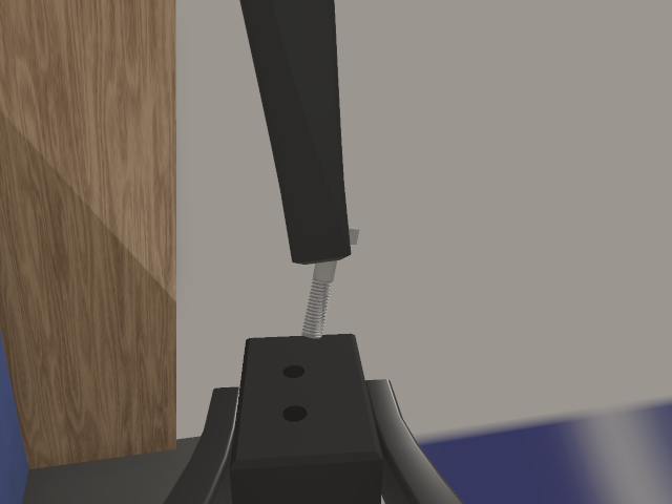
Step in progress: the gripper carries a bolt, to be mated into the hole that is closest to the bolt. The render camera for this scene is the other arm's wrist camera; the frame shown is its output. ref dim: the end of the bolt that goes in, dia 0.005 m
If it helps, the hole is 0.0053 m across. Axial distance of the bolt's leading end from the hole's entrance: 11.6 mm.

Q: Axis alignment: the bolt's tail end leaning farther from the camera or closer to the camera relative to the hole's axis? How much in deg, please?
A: 16° farther

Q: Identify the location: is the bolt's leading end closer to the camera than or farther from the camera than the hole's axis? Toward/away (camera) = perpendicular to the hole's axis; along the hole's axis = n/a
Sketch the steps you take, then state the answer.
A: Tip at (311, 335), hole at (293, 371)
Gap along the axis ≈ 11.6 mm
Pushed straight in, it lands at (312, 376)
Its miss has a component of 6.1 px closer to the camera
Scale that way ≈ 2.43 px/mm
Offset = 6.1 / 2.43 = 2.5 mm
So: Closer

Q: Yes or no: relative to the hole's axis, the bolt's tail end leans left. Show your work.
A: Tip at (311, 335)
10 mm back along its center line: (319, 294)
If it were straight, that would be at (311, 297)
The difference has a component of 9.3 px right
At about 4.38 px/mm, that's 9.3 / 4.38 = 2.1 mm
Its tail end leans asin(2.1 / 10) = 12° that way, so its tip points left
So: No

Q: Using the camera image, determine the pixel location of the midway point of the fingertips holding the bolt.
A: (318, 238)

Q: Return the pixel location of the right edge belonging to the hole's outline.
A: (304, 371)

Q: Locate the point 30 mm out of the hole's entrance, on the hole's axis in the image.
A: (290, 259)

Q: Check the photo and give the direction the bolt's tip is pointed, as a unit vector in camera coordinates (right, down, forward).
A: [-0.20, 0.97, 0.11]

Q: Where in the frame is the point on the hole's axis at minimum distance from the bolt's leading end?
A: (292, 330)

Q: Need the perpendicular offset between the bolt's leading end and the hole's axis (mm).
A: 5.1
